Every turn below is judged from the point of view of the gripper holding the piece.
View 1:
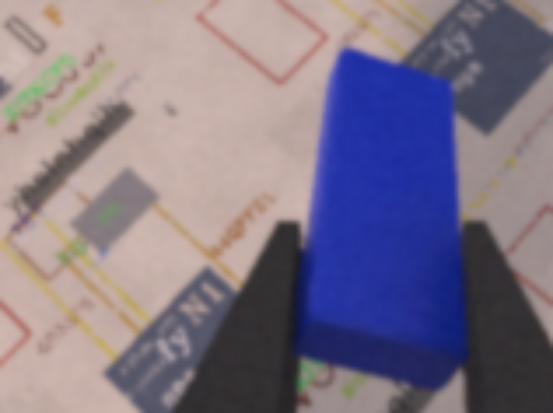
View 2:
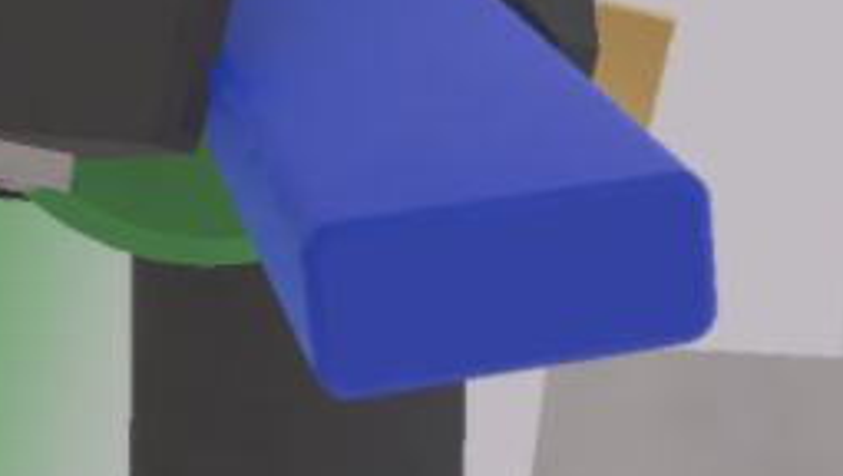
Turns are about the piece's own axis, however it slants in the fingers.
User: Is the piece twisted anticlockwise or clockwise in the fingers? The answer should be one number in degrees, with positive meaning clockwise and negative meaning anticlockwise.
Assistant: 21

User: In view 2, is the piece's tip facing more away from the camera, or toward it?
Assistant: toward

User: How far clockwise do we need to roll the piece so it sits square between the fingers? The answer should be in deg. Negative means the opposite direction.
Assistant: -21
